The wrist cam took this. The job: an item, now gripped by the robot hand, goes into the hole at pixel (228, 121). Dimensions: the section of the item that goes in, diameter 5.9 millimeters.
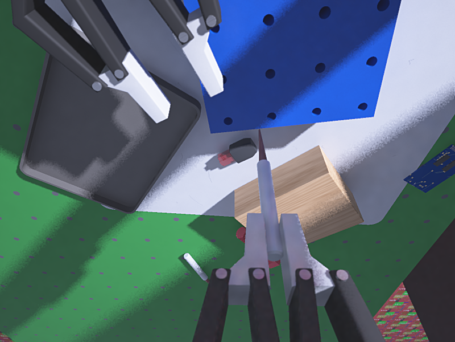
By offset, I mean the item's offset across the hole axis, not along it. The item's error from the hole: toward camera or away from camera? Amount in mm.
Away from camera, 3.7 mm.

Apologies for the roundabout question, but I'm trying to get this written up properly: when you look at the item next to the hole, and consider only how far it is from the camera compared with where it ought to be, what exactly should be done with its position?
Move it closer to the camera

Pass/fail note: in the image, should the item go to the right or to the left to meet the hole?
To the left
